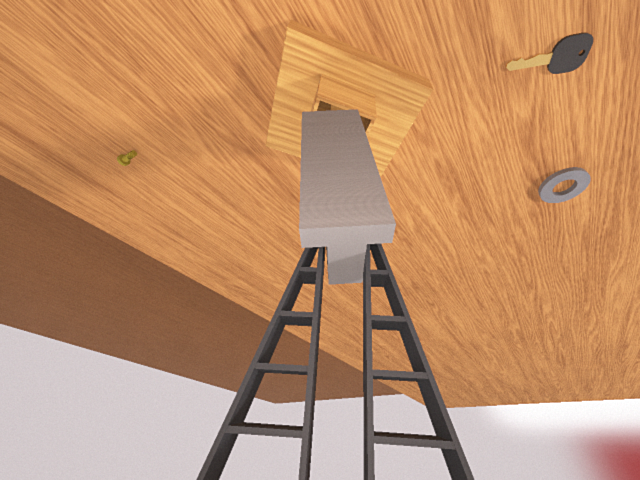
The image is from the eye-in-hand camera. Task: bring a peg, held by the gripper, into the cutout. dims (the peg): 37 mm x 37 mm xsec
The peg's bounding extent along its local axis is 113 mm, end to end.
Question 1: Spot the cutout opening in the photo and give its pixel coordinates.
(336, 134)

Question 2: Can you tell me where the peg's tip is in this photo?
(330, 137)

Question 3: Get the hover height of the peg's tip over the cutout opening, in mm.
7.7 mm

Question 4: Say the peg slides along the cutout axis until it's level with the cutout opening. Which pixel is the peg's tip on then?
(331, 132)

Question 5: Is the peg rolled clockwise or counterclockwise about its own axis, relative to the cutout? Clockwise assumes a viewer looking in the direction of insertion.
counterclockwise

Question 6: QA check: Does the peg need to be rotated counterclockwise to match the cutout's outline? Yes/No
No

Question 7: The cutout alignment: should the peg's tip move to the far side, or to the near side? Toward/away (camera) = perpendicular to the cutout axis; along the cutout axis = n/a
far side

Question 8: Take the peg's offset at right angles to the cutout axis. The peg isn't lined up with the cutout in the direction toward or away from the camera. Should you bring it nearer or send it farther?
Farther

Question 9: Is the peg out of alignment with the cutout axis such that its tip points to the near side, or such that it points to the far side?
far side

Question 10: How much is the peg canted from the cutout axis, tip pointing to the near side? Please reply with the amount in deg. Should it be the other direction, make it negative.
-5

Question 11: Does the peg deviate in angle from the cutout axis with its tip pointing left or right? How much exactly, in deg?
left, 6 deg

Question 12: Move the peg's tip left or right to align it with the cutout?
right
